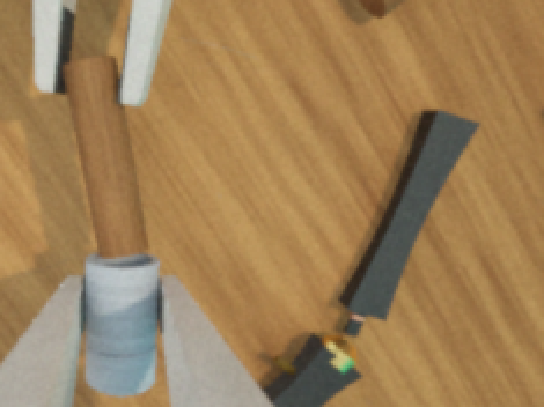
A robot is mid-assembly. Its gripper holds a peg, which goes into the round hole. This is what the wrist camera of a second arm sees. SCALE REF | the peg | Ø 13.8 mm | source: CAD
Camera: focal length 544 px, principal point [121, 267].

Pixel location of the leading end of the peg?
[124, 252]

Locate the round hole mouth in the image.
[122, 259]

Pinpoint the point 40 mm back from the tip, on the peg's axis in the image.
[96, 101]

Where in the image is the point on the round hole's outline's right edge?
[149, 259]

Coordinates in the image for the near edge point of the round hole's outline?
[122, 266]

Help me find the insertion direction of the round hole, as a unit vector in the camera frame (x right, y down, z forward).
[-0.02, 0.97, 0.26]

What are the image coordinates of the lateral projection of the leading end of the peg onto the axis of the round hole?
[122, 253]

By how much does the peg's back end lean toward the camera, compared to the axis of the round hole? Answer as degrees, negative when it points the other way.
-2

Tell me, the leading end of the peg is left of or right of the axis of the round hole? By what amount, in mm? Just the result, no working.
0 mm

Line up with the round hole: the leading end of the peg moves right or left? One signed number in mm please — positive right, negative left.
0

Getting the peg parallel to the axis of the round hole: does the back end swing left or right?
Right

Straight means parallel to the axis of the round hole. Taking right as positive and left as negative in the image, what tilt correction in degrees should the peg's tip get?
-11°

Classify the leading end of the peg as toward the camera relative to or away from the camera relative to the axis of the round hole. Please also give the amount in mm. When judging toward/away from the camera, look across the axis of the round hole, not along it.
Hard to tell from this view: somewhere between 4 mm toward and 8 mm away. I'd look again from closer, or from another side.
